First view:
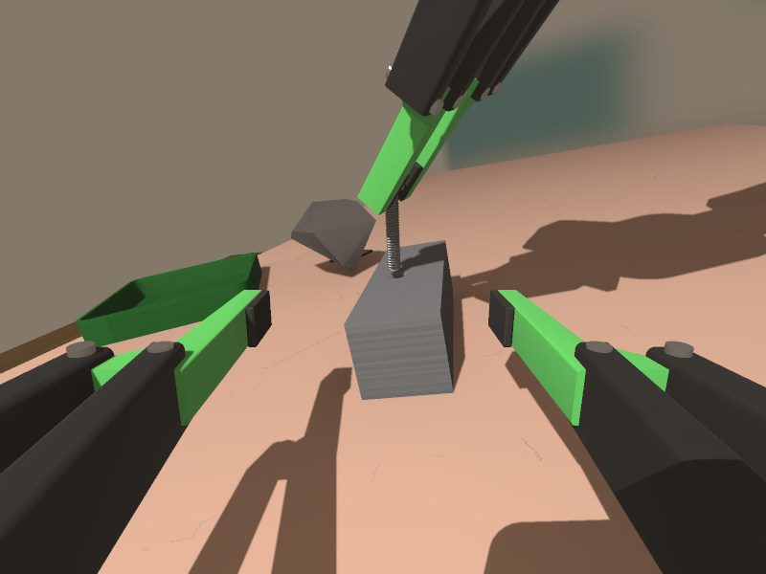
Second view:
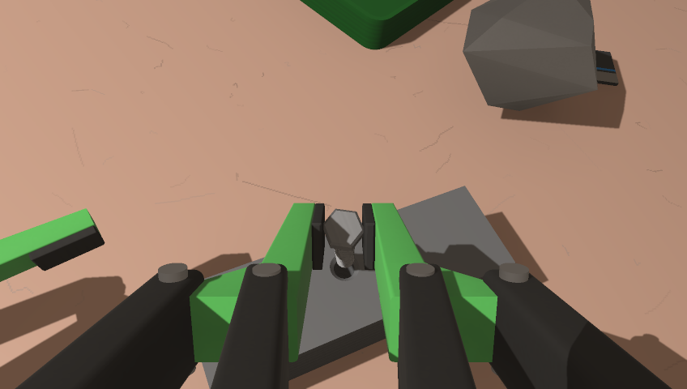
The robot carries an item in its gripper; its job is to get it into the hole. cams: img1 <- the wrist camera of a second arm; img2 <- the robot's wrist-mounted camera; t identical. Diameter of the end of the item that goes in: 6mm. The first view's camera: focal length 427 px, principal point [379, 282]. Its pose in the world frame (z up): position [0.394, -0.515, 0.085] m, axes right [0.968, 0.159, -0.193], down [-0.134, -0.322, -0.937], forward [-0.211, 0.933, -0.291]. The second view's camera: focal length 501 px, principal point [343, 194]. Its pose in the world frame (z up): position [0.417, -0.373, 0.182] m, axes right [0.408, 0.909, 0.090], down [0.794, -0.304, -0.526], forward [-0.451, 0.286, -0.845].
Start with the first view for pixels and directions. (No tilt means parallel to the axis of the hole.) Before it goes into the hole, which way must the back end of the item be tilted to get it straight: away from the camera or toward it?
The back end must be tilted 13° away from the camera.
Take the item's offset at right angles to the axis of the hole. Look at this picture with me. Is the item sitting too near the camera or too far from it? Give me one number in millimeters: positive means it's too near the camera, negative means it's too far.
-0.8 mm
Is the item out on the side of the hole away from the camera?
Yes
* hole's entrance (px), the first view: [398, 274]
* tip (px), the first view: [394, 268]
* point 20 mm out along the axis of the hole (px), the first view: [389, 231]
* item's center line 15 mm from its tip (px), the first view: [392, 238]
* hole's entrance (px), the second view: [344, 267]
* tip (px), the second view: [345, 259]
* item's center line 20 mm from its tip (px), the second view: [344, 246]
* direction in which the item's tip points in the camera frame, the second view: [0.02, 0.31, 0.95]
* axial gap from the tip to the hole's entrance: 2.9 mm
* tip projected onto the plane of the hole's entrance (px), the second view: [344, 262]
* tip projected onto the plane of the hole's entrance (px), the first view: [395, 274]
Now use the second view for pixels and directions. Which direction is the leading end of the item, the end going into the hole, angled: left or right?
right
